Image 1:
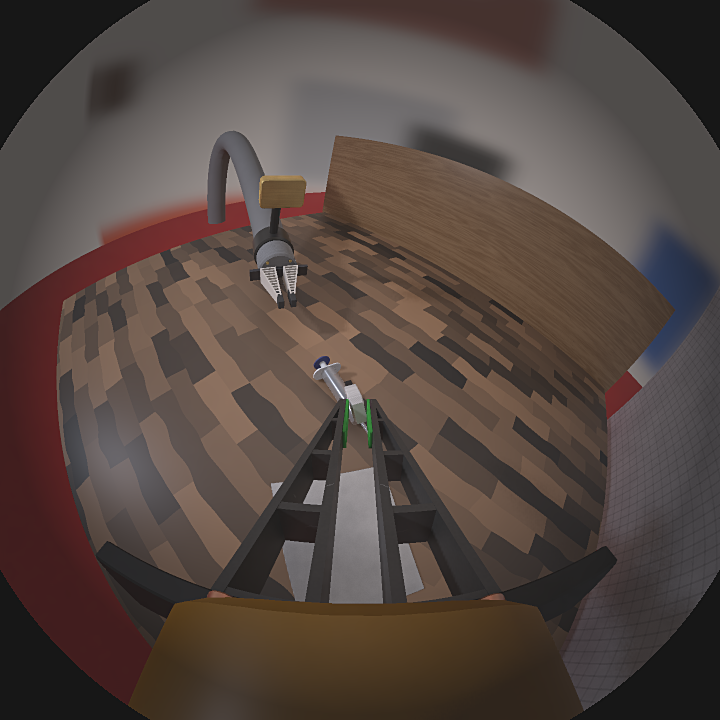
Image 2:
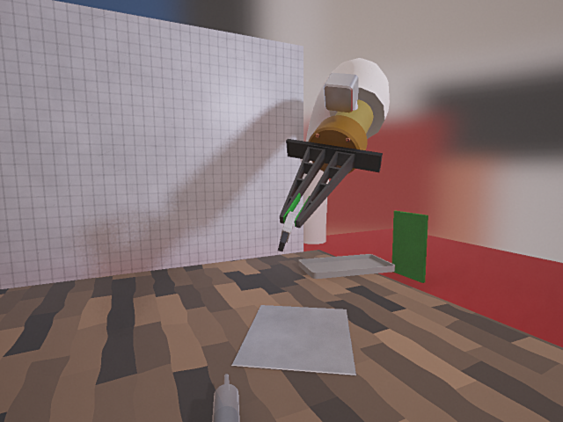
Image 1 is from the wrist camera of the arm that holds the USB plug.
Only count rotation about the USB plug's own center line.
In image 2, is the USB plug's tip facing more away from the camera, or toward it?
Toward

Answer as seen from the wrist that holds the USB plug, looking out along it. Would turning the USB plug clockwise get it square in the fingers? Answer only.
Yes
